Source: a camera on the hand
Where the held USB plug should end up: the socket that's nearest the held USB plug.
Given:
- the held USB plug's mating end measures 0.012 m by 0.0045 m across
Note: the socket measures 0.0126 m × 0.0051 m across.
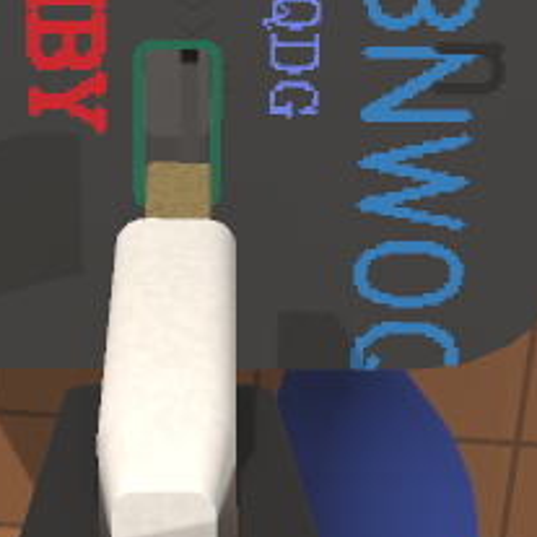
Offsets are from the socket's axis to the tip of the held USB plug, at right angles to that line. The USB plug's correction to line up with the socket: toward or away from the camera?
Toward

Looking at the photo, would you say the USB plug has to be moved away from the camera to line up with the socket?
No

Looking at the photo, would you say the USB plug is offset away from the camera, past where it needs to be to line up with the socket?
Yes
